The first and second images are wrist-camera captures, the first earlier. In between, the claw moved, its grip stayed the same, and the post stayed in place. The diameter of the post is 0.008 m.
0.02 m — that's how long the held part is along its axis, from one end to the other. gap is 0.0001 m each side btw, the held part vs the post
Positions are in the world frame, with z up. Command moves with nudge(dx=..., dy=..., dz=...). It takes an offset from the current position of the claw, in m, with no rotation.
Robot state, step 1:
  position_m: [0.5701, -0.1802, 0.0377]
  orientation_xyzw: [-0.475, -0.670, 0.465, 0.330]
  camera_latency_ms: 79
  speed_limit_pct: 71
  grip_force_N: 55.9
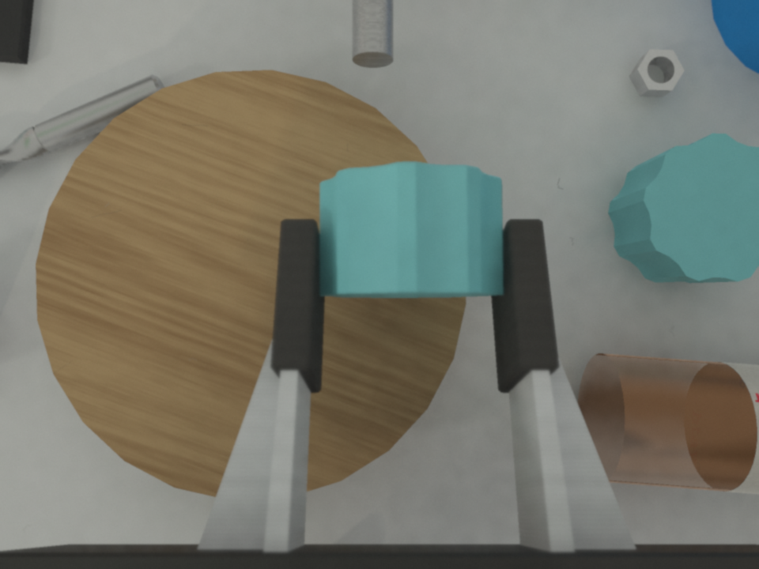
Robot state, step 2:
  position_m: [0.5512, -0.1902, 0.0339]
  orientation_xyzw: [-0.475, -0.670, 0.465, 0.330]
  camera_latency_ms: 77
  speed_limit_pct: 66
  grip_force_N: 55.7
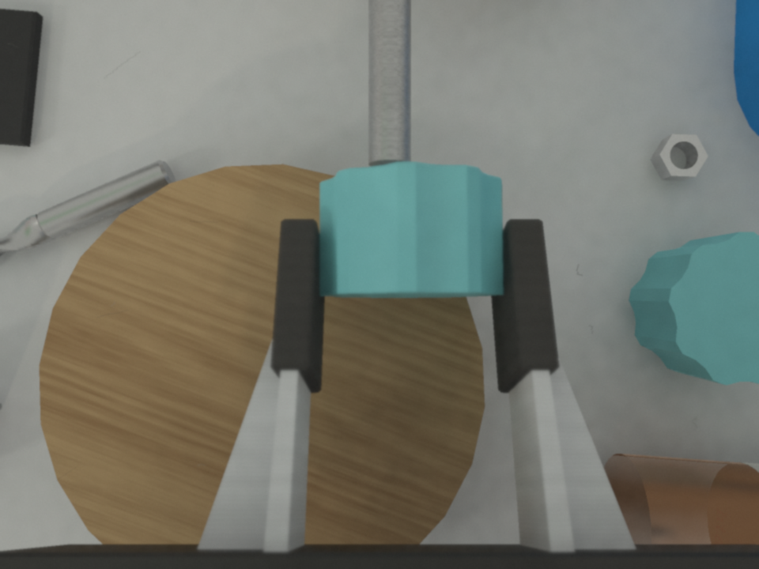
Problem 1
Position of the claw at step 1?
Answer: [0.5701, -0.1802, 0.0377]
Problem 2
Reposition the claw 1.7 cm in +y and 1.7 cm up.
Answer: nudge(dx=0.0000, dy=0.0170, dz=0.0170)
